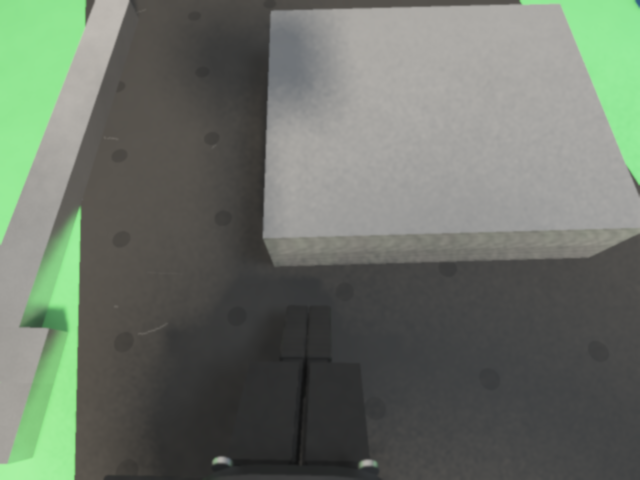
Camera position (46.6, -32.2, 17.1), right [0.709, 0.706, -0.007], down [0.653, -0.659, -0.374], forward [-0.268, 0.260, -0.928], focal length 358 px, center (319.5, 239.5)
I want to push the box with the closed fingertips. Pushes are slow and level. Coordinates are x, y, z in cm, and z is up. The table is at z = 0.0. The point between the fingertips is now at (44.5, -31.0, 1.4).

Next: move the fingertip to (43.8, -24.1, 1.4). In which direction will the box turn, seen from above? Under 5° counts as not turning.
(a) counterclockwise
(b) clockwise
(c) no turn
c

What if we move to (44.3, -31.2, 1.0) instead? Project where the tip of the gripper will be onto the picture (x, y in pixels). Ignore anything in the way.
(302, 326)

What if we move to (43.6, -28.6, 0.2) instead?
(330, 279)
